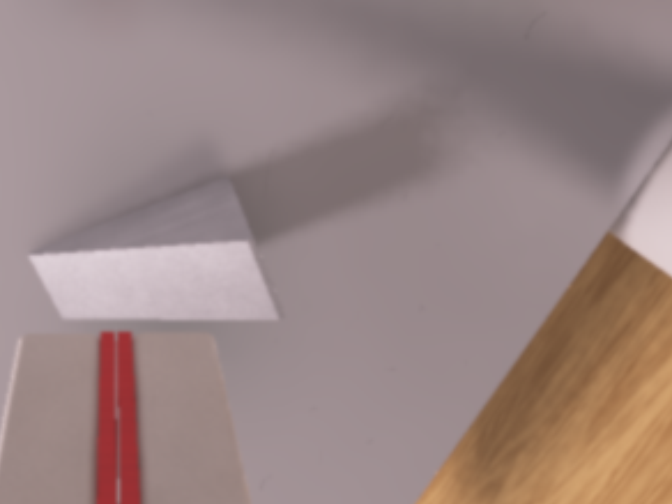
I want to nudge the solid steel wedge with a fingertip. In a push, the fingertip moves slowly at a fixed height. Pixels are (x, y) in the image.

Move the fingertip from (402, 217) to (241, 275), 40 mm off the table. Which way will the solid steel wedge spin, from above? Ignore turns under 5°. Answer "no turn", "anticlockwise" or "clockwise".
no turn
